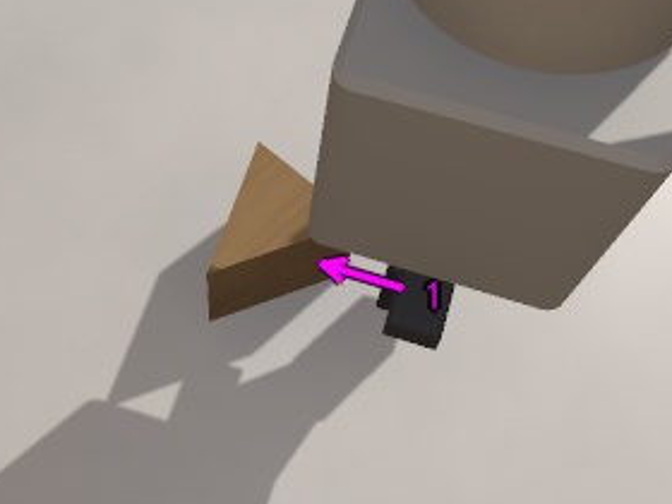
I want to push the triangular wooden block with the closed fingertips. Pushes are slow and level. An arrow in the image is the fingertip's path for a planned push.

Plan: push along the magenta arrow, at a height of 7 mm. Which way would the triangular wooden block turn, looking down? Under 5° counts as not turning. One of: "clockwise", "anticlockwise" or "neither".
anticlockwise
